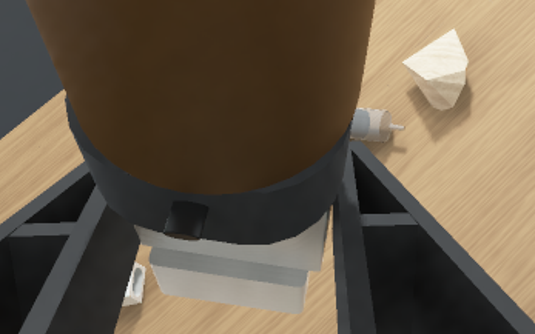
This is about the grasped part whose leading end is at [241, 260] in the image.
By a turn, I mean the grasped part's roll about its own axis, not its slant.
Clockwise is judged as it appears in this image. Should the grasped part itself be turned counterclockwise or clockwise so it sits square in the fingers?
Counterclockwise
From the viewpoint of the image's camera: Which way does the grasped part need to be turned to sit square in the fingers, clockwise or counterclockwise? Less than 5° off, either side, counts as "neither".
Counterclockwise
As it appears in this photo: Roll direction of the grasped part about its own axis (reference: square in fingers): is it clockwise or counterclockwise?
Clockwise
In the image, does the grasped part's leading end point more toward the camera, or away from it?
Away
